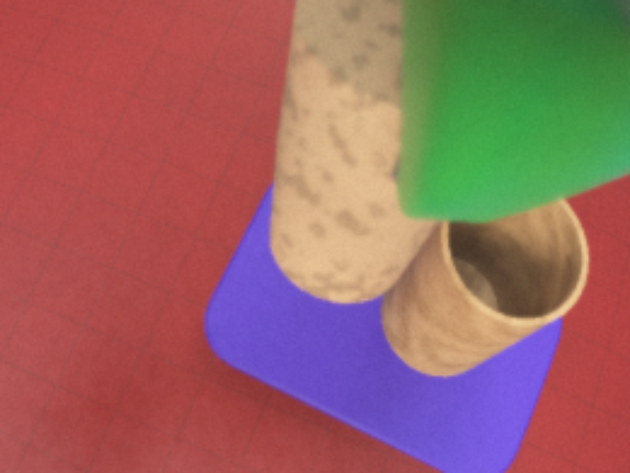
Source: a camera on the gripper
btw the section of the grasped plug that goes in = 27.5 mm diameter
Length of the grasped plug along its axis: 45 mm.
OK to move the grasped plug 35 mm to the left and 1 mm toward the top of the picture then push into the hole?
No. That move goes the wrong way. Swing the grasped plug's rear end 4° to the left and 15° toward the bottom of the picture, pivoting on its tip. Move the grasped plug 35 mm to the right and 1 mm toward the top of the picture. Then guide it straight in.
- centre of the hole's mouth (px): x=517, y=245
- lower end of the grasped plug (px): x=338, y=242
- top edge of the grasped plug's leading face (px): x=328, y=188
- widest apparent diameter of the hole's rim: 150 px
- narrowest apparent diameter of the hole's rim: 125 px
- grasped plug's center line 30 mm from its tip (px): x=382, y=118
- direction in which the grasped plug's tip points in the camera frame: [0.00, 0.47, 0.88]
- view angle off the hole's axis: 31°
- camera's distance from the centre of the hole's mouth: 14.2 cm
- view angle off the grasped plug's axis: 38°
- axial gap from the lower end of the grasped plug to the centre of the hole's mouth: 5 mm
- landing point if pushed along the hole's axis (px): x=333, y=251
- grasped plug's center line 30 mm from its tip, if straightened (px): x=374, y=164
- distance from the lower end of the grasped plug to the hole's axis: 35 mm
